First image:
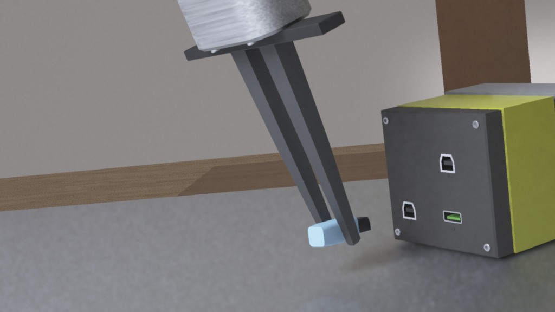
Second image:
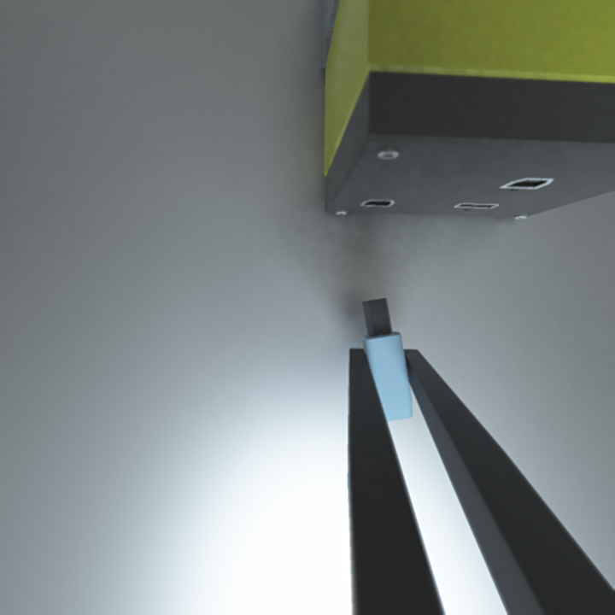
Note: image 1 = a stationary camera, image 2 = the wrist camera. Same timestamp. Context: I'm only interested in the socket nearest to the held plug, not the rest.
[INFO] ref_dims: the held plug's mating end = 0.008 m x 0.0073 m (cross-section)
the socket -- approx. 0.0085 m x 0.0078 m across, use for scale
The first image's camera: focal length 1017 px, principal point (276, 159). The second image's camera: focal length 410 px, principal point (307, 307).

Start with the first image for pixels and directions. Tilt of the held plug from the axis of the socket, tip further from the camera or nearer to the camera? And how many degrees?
Further, 11°

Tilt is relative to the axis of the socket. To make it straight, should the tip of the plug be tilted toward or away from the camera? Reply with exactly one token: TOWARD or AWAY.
TOWARD
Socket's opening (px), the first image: (408, 210)
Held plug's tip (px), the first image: (364, 223)
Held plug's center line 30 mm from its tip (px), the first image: (328, 233)
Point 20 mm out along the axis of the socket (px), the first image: (382, 218)
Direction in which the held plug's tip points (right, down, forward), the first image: [0.70, -0.13, 0.70]
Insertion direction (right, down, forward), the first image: [0.80, -0.19, 0.56]
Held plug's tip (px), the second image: (374, 299)
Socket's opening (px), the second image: (378, 203)
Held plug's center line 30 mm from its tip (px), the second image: (389, 386)
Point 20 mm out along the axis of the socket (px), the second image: (377, 262)
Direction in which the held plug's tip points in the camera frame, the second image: [-0.16, -0.99, 0.02]
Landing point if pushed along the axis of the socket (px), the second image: (376, 202)
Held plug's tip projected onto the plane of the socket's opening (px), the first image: (408, 210)
